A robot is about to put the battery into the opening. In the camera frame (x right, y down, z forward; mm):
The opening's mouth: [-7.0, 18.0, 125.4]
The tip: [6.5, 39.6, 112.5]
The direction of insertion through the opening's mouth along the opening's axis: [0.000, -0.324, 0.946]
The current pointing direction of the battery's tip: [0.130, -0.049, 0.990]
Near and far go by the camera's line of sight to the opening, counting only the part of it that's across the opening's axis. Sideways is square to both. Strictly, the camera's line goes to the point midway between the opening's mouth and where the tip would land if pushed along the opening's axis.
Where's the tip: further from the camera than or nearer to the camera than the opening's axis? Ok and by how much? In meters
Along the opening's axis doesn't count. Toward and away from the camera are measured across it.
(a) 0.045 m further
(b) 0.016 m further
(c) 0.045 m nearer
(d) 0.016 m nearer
b
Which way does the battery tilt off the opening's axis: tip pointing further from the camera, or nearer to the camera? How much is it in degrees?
16° further
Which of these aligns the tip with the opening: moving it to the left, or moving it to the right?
Left
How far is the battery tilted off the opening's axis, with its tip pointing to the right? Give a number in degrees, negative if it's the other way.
8
